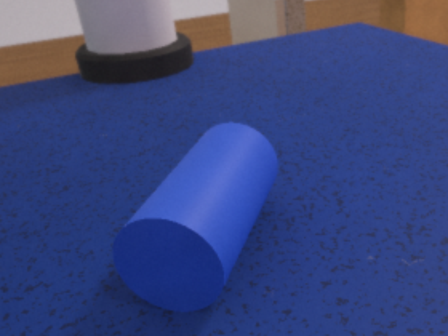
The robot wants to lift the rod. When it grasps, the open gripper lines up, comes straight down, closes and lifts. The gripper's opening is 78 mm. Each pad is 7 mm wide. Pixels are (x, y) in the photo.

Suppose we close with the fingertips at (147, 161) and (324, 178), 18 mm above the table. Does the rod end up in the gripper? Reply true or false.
true
